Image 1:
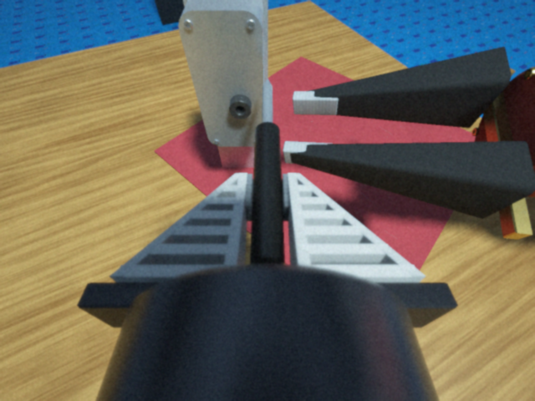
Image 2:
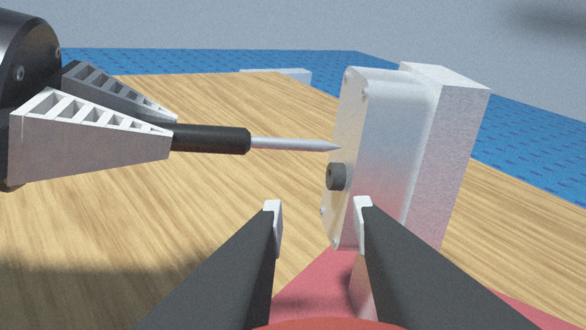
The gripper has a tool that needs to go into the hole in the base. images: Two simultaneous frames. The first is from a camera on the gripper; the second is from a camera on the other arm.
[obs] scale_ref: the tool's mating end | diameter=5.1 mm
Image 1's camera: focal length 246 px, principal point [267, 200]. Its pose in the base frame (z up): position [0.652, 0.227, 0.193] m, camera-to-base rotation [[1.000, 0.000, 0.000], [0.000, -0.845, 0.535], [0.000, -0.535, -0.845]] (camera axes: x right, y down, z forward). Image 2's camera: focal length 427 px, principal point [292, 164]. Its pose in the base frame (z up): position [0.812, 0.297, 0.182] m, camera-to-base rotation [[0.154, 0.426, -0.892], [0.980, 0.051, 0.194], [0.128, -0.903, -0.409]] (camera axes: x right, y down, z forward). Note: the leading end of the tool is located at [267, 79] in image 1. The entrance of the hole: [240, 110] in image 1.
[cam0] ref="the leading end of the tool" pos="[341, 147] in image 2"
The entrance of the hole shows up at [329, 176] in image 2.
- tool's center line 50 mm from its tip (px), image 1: [267, 148]
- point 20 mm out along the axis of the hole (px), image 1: [238, 133]
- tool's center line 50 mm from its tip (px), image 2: [220, 139]
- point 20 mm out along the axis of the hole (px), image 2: [287, 174]
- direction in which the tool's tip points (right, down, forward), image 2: [0.98, 0.05, 0.19]
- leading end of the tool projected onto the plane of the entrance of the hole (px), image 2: [346, 147]
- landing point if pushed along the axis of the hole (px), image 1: [267, 76]
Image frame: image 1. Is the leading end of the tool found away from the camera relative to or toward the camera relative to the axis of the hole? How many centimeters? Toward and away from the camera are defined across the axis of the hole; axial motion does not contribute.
toward, 2.33 cm
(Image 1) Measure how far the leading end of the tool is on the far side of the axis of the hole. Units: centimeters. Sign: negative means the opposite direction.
-2.33
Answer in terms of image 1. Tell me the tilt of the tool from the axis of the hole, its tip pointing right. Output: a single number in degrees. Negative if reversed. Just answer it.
0.0
